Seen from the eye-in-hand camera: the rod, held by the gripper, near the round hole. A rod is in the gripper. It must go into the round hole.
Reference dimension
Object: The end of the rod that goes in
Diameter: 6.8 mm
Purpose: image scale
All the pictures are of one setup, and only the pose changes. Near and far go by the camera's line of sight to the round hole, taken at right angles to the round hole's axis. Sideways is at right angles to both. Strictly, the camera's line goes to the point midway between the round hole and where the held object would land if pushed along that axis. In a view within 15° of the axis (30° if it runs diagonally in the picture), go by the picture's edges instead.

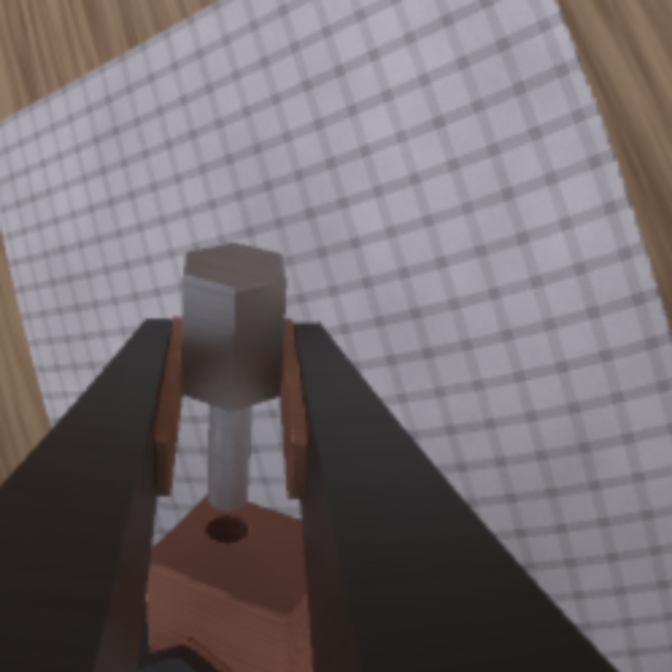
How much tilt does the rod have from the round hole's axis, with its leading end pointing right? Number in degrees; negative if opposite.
0
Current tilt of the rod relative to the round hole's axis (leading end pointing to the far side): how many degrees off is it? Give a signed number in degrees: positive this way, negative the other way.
0
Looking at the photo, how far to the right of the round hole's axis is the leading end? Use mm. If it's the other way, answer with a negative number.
0
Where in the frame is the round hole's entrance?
(226, 527)
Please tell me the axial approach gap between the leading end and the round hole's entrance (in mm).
7 mm

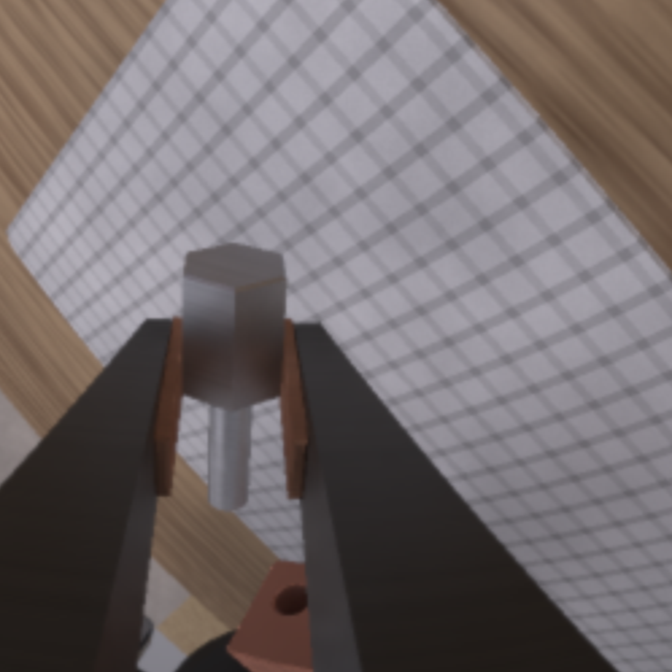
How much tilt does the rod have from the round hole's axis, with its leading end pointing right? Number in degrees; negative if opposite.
-27
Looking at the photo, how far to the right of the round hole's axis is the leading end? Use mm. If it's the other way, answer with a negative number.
+3
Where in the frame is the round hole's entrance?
(292, 599)
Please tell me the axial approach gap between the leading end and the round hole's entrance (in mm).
30 mm

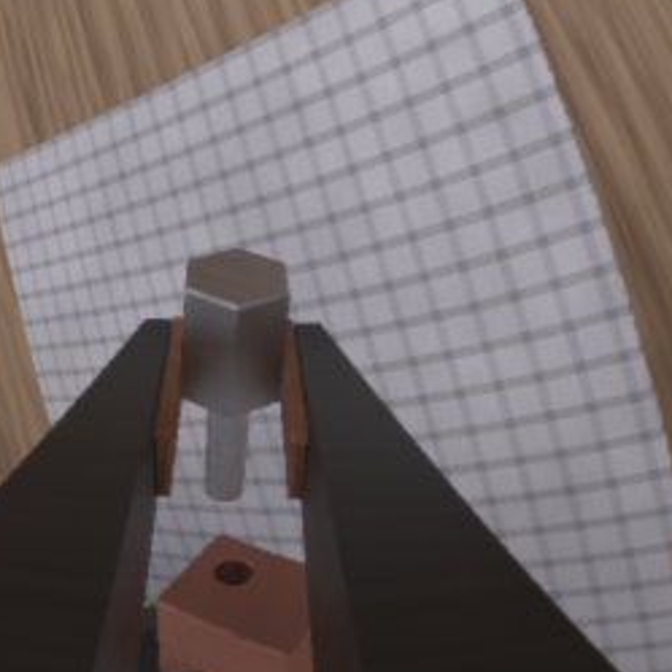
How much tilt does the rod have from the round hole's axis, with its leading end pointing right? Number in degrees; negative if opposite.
-1
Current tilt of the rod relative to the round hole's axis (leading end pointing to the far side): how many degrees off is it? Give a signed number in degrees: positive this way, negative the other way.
+6
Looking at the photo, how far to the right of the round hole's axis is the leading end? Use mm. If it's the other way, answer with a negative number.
-2
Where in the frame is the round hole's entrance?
(233, 571)
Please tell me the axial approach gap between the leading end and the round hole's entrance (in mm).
22 mm

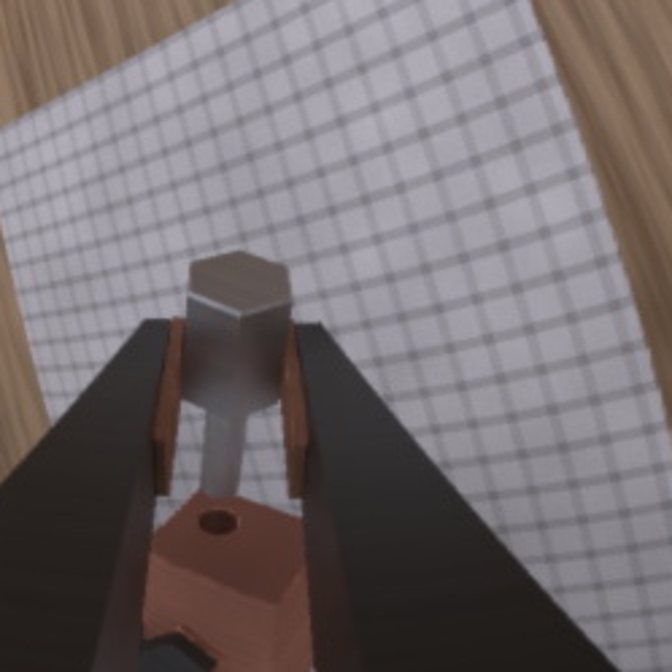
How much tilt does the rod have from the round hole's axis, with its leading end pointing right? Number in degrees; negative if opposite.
-3
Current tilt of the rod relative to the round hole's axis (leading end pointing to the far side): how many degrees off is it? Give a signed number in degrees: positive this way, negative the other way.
+9
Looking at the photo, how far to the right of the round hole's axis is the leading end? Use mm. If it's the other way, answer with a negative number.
0
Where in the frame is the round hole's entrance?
(217, 520)
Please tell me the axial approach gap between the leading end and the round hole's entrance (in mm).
11 mm

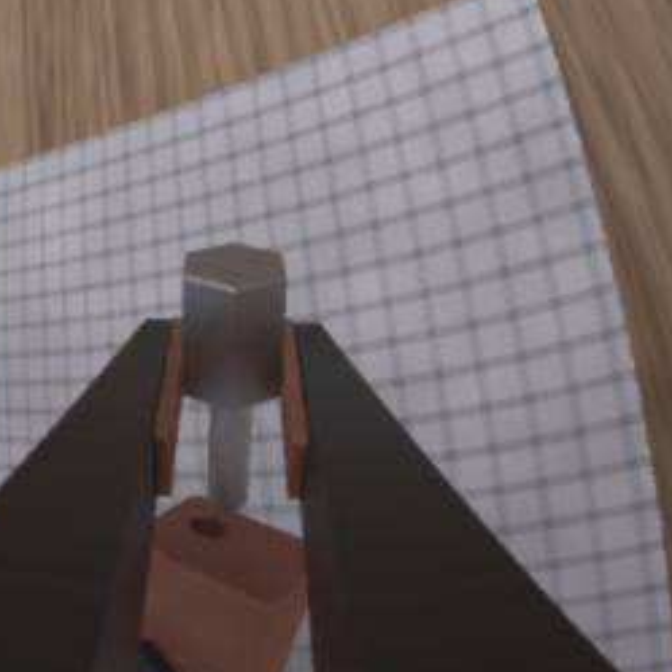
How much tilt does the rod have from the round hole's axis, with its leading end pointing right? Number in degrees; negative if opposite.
+10
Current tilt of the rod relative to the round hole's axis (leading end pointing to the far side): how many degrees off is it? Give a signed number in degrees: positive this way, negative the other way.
+14
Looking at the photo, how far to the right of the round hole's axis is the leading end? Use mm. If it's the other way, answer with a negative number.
+2
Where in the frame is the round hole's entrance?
(209, 525)
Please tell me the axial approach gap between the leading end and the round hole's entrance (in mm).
6 mm
